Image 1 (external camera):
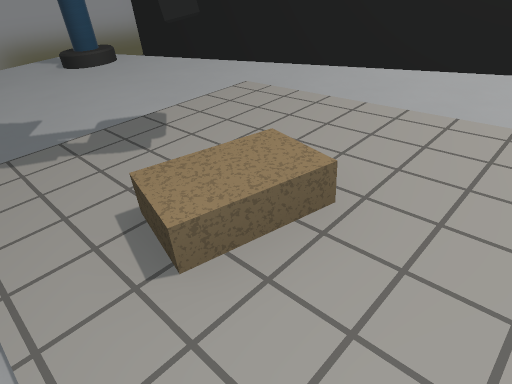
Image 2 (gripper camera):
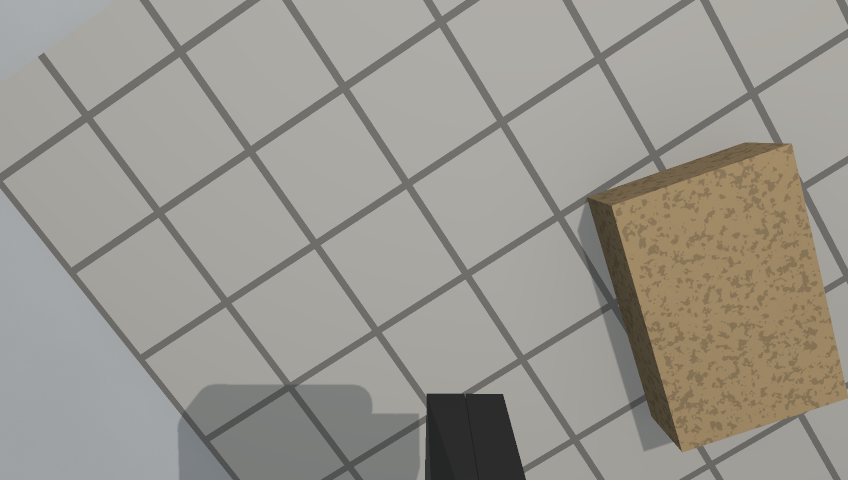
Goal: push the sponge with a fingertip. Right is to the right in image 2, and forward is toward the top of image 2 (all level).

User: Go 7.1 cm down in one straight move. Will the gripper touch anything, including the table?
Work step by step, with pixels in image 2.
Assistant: Path of the gripper's tip: (462, 433) to (443, 325)
Height above the table: 8.7 cm to 1.7 cm
Nothing is in the way.
Answer: No.
